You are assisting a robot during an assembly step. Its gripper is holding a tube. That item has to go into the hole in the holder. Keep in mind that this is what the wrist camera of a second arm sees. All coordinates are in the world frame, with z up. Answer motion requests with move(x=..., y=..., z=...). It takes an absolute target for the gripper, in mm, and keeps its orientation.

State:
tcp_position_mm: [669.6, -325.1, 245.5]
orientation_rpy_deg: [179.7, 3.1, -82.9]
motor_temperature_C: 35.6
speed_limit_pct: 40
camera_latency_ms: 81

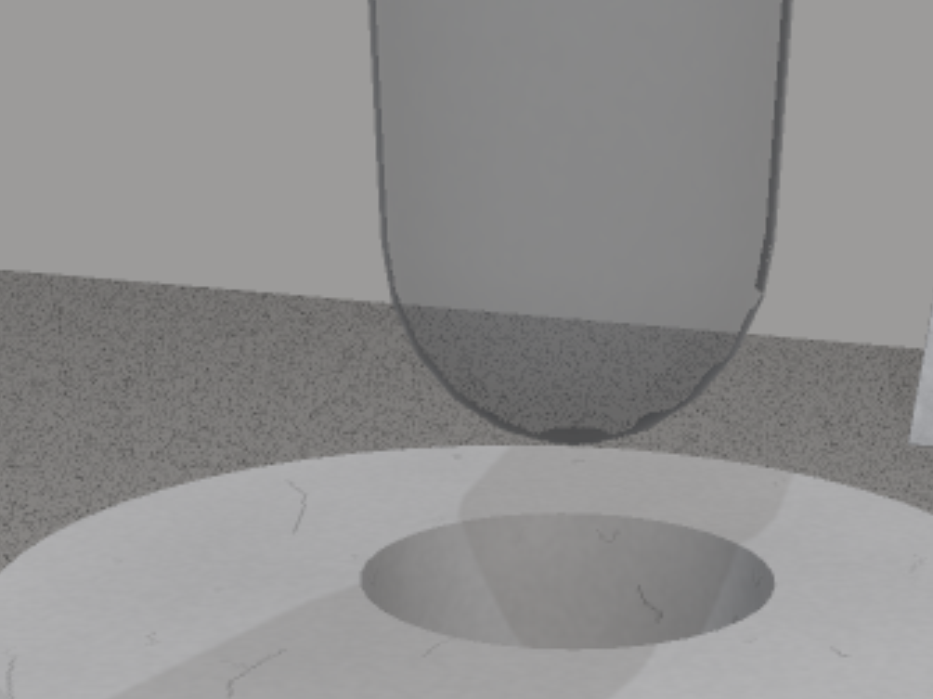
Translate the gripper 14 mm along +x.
move(x=683.6, y=-325.1, z=245.5)
